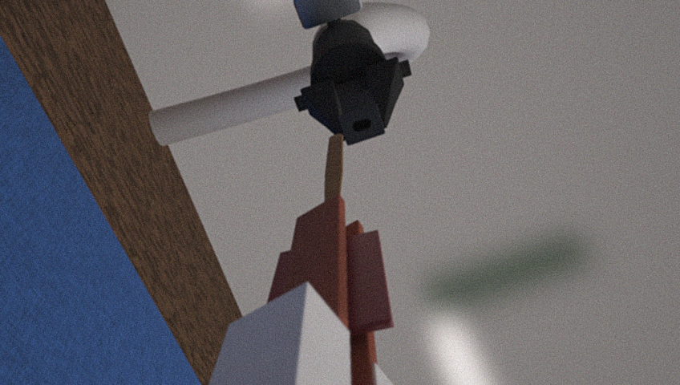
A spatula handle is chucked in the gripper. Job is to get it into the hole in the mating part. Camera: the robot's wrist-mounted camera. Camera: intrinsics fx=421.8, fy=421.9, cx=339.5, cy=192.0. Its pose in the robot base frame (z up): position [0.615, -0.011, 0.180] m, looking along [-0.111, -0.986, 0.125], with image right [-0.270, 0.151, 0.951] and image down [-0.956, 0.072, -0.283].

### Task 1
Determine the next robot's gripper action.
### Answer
Swing the spatula handle's rear end 2.6 degrees left and 15.5 degrees up in the image, pivoting on its leading end. Roll it 3.6 degrees counterclockwise, as seen from its rear end. Shift the spatula handle 14.2 mm right and 6.3 mm up in the image. Then slide it straight in.

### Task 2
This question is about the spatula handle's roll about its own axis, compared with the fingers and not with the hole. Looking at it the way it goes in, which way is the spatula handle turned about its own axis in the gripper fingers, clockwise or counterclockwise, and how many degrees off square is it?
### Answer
17.9° clockwise

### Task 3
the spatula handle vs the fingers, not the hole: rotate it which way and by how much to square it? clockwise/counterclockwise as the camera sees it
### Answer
counterclockwise, 17.9°

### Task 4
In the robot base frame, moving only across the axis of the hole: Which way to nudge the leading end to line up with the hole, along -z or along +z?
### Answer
+z

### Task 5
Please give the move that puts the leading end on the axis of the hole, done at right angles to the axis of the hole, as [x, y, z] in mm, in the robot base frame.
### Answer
[2.2, 3.3, 15.0]

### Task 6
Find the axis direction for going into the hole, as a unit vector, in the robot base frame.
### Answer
[0.00, -0.98, 0.21]

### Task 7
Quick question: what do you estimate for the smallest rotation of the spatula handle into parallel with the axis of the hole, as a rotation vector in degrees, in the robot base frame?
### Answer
[2, -3, -15]

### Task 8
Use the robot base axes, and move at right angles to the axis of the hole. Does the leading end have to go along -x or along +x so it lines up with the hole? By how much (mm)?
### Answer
+x, 2.2 mm

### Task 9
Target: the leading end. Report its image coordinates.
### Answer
[336, 135]

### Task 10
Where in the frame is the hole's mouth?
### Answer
[361, 124]

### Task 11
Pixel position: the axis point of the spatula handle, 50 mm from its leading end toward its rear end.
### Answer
[334, 165]

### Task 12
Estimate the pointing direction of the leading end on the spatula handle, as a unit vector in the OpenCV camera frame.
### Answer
[0.01, -0.39, 0.92]

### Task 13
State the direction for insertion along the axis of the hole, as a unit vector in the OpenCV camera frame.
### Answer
[0.06, -0.13, 0.99]

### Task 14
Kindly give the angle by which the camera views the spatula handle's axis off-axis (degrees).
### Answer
15.4 degrees

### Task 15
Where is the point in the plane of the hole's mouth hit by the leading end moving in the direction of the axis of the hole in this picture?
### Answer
[337, 135]
